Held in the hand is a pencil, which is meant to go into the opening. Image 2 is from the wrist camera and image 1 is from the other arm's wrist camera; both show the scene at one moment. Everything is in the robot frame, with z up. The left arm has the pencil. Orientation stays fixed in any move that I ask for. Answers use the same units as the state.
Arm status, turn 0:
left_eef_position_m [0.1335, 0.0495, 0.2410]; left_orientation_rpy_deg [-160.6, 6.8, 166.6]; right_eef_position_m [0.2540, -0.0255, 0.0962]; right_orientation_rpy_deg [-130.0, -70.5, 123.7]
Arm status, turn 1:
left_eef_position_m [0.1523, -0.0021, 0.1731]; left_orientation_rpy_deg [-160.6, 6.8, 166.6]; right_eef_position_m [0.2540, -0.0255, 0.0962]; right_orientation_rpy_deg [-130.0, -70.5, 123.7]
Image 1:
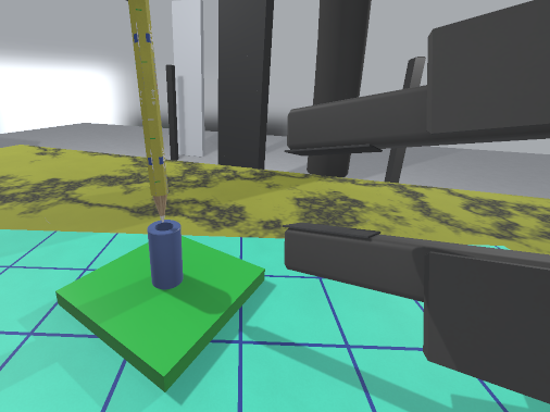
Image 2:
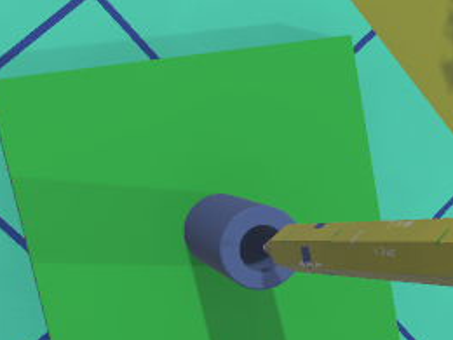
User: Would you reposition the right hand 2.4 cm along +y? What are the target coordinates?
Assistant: [0.2540, -0.0015, 0.0962]
